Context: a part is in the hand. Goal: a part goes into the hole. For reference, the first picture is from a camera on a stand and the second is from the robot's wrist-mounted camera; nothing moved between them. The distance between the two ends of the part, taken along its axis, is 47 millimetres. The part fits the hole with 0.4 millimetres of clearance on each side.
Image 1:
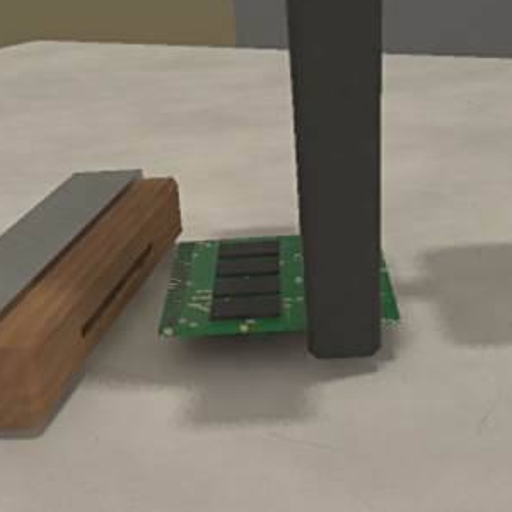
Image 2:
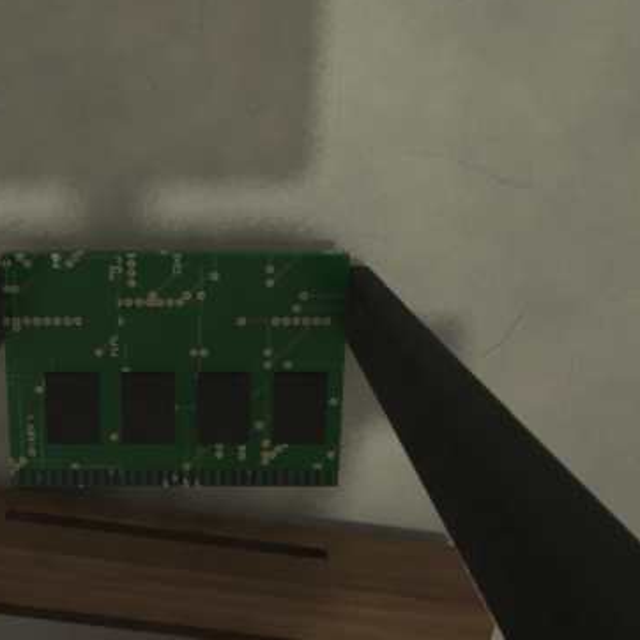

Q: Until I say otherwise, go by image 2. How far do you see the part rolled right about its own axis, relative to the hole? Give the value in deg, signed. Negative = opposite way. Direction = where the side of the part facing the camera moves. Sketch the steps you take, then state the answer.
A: Across its leading end, its midline runs from (18, 484) to (331, 484)
Matched to the hole, that would run from (18, 484) to (331, 484)
So it's rolled about 0°
Answer: 0
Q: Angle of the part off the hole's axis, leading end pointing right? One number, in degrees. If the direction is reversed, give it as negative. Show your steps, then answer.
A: Leading end at (175, 484)
30 mm back along its center line: (175, 340)
If it were straight, that would be at (198, 343)
The difference has a component of 24.0 px left
At about 5.48 px/mm, that's 24.0 / 5.48 = 4.4 mm
Its tail end leans asin(4.4 / 30) = 8° that way, so its leading end points right
Answer: 8
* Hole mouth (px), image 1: (121, 286)
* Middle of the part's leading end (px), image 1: (169, 284)
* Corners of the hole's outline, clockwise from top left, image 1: (153, 241), (153, 250), (83, 340), (82, 329)
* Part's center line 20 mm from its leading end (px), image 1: (261, 279)
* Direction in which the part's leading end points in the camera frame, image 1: [-0.99, 0.05, 0.11]
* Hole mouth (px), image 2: (167, 532)
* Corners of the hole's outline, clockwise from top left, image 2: (10, 507), (322, 546), (325, 557), (7, 517)
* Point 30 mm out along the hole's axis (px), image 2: (190, 396)
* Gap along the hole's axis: 10.9 mm
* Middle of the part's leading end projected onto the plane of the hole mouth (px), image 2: (166, 532)
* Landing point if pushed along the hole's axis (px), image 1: (121, 286)
